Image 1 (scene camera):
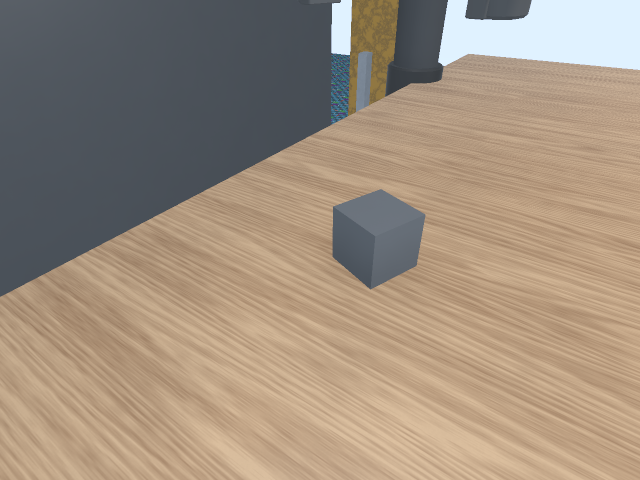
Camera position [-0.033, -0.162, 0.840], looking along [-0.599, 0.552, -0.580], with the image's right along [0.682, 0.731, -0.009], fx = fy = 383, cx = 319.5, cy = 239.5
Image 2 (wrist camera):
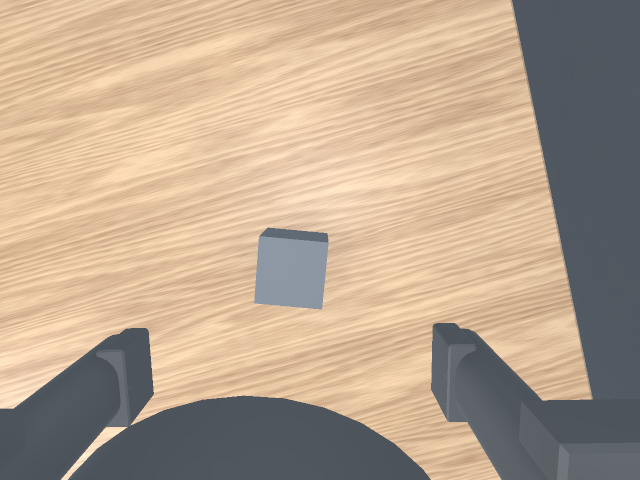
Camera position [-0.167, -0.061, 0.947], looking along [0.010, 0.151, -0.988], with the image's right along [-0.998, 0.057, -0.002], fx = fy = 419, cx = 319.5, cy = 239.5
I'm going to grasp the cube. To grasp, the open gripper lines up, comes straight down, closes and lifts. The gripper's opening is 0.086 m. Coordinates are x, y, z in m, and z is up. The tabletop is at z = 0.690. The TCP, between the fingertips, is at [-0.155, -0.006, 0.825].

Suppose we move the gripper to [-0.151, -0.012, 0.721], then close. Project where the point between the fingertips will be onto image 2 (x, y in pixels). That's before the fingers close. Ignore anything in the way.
[296, 268]

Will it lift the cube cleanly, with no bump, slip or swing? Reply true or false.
true

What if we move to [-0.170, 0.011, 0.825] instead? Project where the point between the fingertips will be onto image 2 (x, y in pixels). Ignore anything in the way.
[341, 408]

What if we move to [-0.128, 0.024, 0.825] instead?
[212, 453]
